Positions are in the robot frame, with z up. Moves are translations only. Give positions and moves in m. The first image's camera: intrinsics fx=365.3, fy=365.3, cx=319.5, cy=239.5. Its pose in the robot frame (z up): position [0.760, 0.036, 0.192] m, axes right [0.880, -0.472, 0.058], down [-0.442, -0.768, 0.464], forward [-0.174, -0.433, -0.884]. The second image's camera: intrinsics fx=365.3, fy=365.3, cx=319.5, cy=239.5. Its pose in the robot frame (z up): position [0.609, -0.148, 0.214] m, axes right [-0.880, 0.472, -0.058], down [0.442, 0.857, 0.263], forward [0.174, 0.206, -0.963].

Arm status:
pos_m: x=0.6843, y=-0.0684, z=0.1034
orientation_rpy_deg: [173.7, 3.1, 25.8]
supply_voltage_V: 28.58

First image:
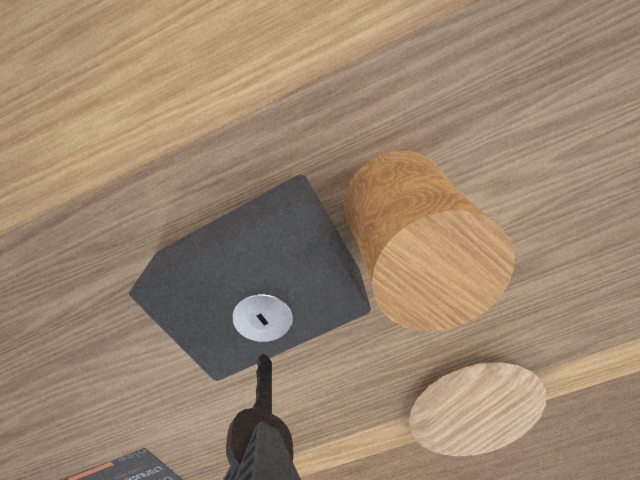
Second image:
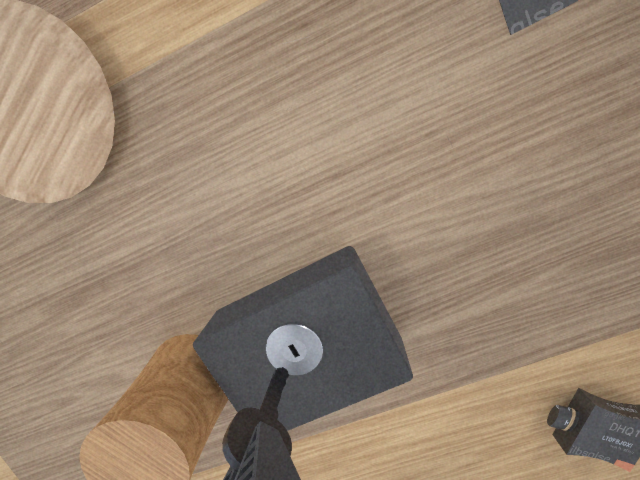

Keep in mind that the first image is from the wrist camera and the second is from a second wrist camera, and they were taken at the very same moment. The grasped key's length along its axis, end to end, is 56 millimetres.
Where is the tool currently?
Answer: x=0.6843, y=-0.0684, z=0.1034

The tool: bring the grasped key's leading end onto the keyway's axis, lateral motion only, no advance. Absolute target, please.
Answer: x=0.6841, y=-0.0644, z=0.1034
